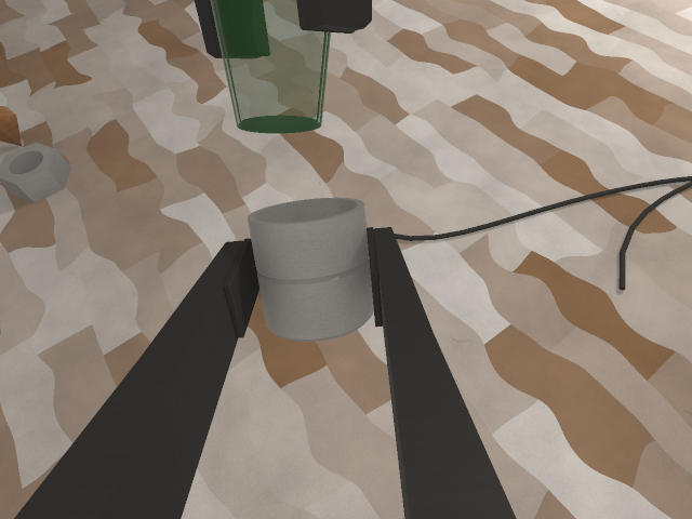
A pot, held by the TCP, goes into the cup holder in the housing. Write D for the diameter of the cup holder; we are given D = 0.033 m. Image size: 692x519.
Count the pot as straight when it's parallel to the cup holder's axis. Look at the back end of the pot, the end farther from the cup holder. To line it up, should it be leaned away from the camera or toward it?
Away
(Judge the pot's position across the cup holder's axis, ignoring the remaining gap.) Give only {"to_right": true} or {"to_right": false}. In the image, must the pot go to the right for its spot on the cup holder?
{"to_right": true}
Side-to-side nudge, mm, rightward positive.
4.5 mm
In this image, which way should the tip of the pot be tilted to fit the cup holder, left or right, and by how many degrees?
Right, 5 degrees
